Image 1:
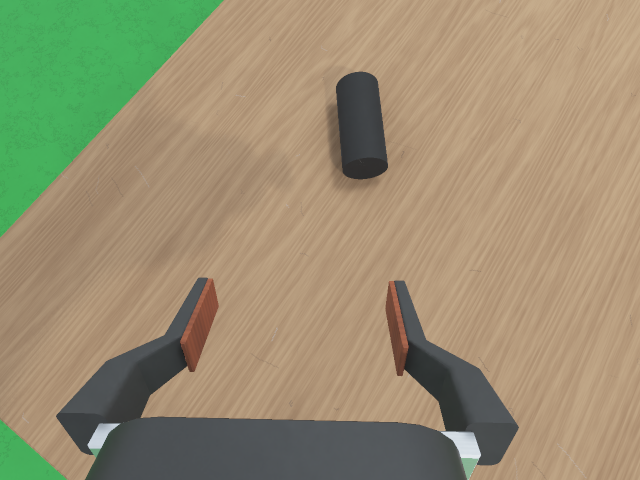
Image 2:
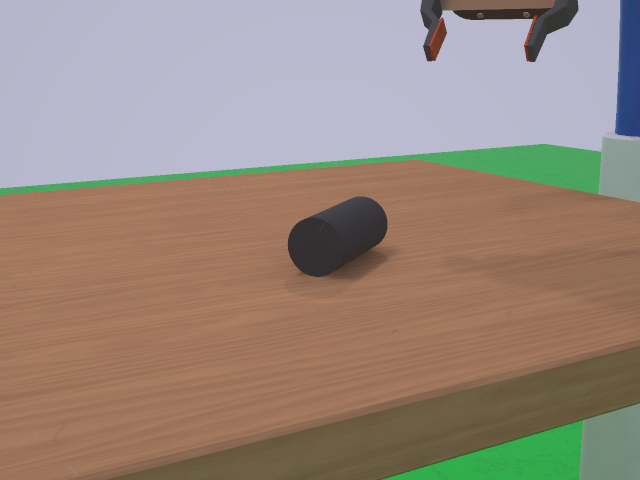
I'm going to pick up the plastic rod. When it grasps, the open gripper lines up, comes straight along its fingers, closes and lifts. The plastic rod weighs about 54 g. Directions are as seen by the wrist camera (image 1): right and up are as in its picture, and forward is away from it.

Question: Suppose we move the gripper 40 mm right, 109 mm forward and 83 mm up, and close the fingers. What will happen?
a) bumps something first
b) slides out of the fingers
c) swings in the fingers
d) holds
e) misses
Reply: b

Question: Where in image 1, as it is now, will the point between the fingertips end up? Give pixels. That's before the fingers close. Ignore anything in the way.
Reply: (368, 146)

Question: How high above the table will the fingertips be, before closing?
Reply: 35 mm

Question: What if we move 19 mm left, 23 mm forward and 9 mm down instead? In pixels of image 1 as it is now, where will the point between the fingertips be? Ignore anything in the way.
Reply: (260, 305)

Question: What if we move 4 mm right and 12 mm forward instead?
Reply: (312, 289)

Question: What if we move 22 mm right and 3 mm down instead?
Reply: (360, 301)

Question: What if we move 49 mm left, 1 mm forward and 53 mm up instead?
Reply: (170, 152)

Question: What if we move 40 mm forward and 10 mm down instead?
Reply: (305, 301)

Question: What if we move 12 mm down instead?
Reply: (301, 324)

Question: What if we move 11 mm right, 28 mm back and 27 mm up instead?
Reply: (334, 215)

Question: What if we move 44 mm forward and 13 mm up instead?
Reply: (305, 253)
